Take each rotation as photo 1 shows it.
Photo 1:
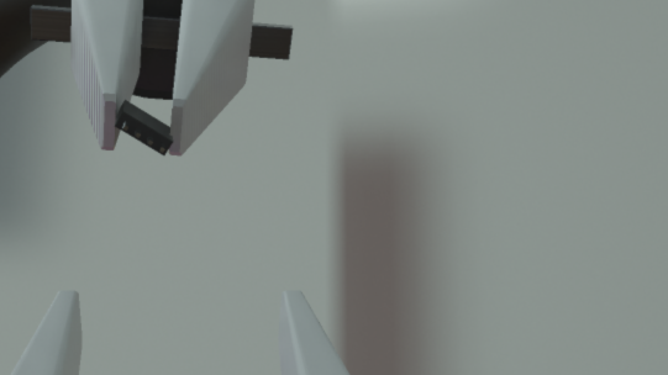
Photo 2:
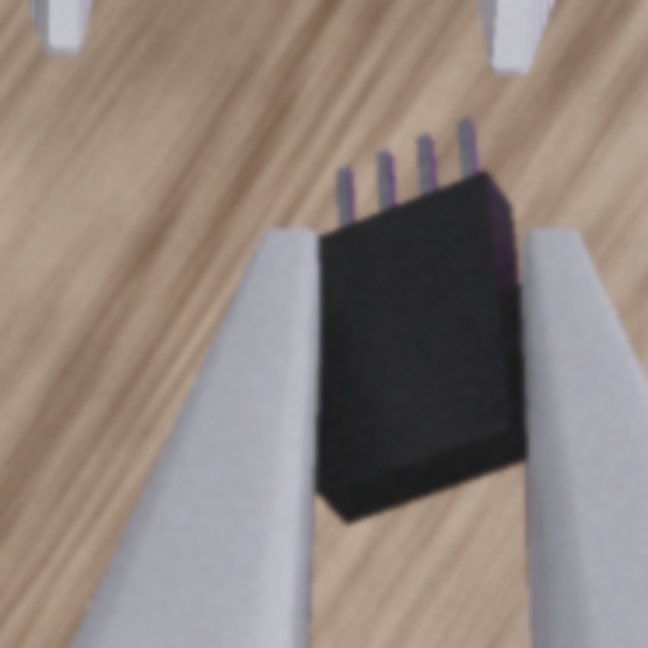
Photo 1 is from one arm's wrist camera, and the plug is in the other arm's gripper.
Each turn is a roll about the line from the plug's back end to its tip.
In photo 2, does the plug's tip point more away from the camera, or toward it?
Away

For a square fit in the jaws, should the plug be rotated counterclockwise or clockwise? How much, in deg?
27 degrees counterclockwise

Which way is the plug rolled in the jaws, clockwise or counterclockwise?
Clockwise
